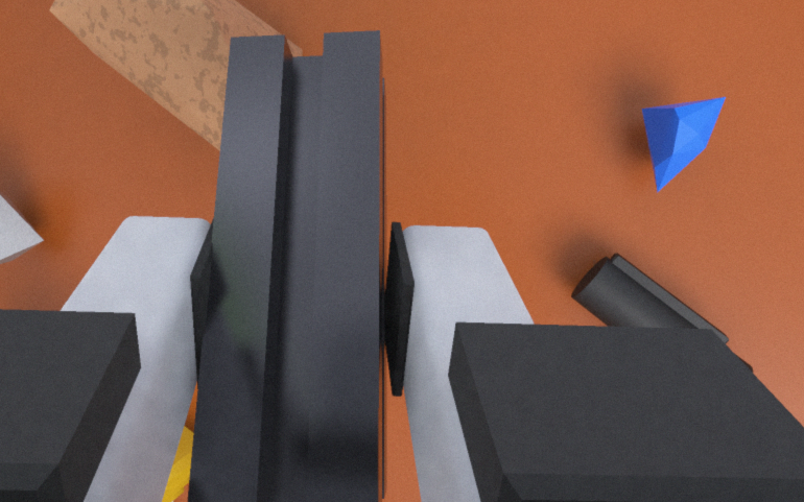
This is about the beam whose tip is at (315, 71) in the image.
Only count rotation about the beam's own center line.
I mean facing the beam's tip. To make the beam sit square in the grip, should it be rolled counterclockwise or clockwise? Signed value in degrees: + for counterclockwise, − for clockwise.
9
